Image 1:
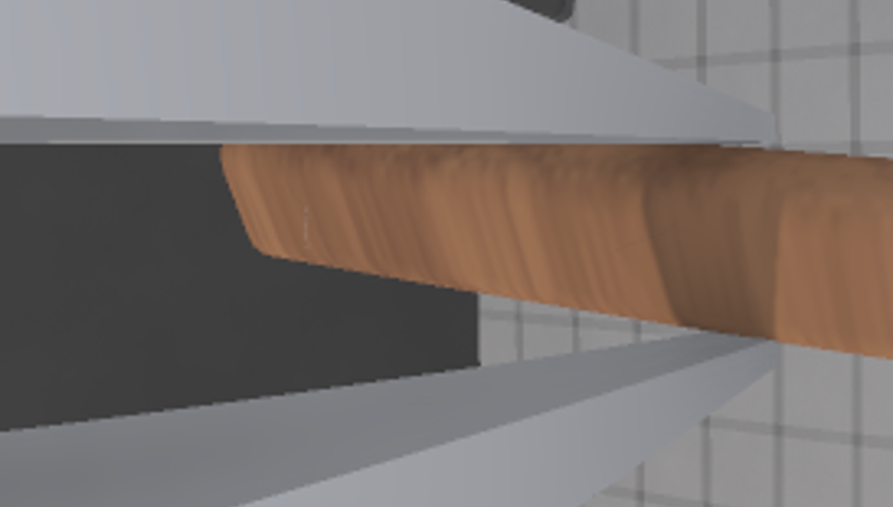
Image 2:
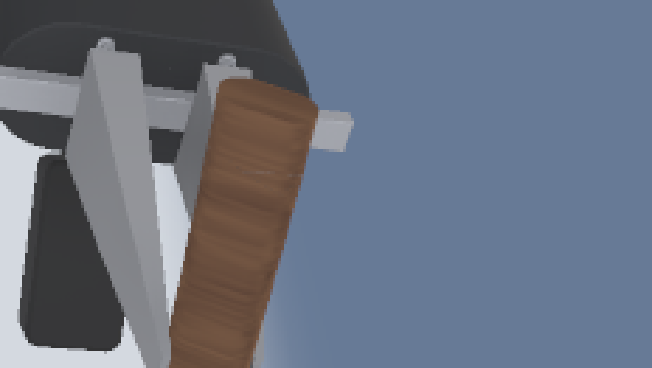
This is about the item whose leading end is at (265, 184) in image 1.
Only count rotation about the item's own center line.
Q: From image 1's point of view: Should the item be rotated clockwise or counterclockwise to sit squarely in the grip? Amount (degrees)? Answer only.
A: Clockwise, 27.9 degrees
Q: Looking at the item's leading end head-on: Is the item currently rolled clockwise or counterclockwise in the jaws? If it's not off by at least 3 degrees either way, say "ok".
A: Clockwise
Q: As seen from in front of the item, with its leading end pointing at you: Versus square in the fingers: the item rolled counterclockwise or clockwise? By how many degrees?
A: Clockwise, 27.9 degrees
